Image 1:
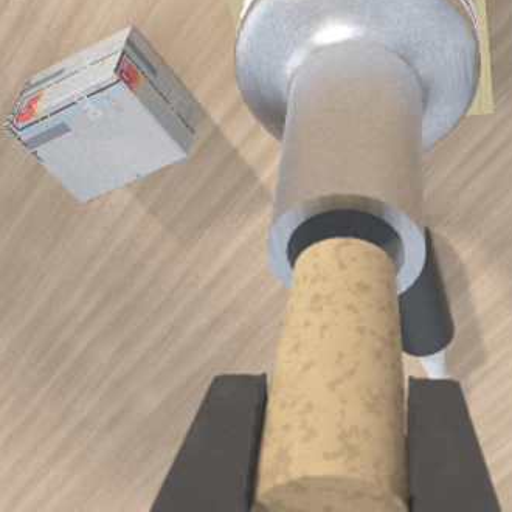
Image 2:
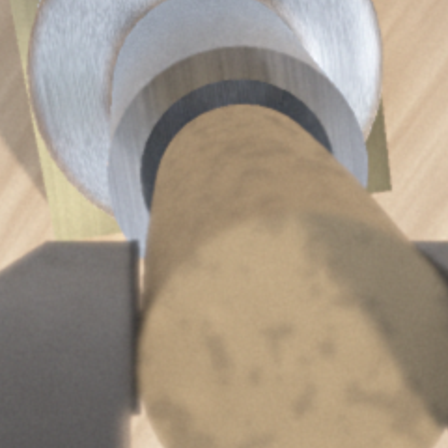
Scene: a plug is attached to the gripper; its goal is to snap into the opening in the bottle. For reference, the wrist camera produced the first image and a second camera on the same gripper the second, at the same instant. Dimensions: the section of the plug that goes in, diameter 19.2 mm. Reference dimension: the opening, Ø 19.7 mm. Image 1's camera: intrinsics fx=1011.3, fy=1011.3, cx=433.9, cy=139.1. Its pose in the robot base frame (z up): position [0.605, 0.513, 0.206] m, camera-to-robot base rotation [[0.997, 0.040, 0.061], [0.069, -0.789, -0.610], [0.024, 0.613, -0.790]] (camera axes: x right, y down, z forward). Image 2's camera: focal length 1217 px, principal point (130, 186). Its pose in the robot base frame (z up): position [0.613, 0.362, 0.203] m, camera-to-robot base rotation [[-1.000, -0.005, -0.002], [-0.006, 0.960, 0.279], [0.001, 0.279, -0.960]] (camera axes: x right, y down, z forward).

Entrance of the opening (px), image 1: (346, 253)
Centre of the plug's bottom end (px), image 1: (345, 274)
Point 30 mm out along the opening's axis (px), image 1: (336, 401)
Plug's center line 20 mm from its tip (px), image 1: (338, 374)
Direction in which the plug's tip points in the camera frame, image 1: [-0.02, -0.63, 0.78]
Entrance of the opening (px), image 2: (237, 175)
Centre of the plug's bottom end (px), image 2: (241, 187)
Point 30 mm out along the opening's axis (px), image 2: (270, 280)
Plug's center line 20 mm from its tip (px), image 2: (262, 252)
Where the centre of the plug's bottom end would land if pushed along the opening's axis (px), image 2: (236, 174)
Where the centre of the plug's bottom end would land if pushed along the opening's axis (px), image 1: (346, 253)

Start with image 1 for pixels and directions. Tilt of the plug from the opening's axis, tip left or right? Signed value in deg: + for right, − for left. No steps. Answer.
0

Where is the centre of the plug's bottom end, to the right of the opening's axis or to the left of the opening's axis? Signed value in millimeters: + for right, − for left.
0.0

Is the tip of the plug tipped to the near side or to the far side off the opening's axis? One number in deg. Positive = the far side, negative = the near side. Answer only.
-1
